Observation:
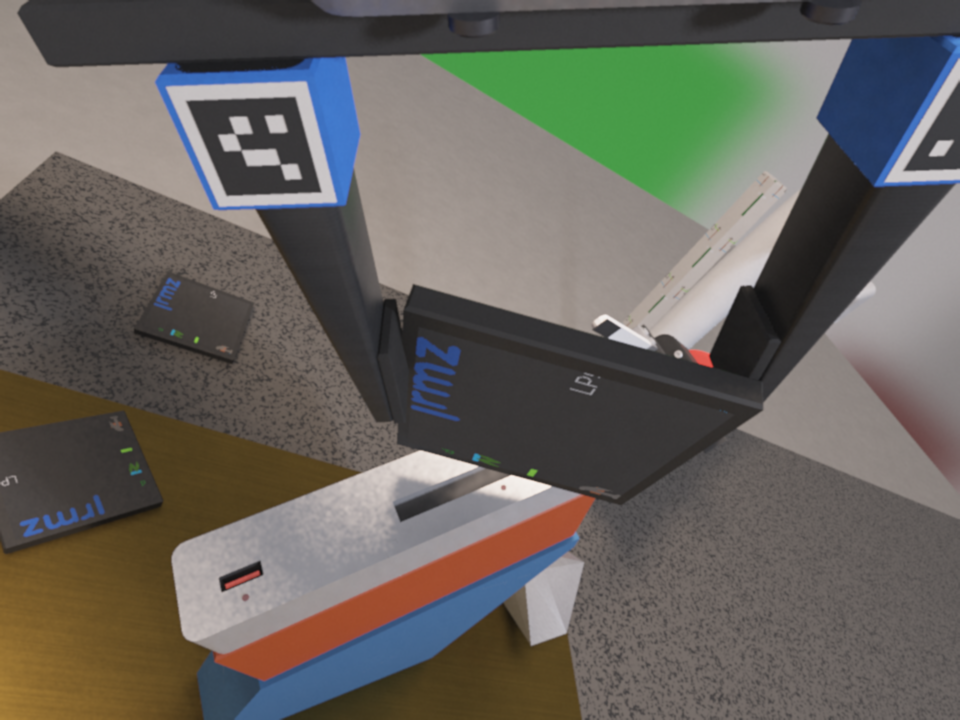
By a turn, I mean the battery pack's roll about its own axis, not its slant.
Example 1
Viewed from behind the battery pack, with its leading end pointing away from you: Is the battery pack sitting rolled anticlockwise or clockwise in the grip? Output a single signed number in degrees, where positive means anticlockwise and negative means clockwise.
-15
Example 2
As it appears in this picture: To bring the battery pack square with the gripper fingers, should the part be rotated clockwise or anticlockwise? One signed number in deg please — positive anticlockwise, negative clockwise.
15
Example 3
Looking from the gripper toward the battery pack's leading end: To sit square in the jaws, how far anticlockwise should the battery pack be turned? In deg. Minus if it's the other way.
15
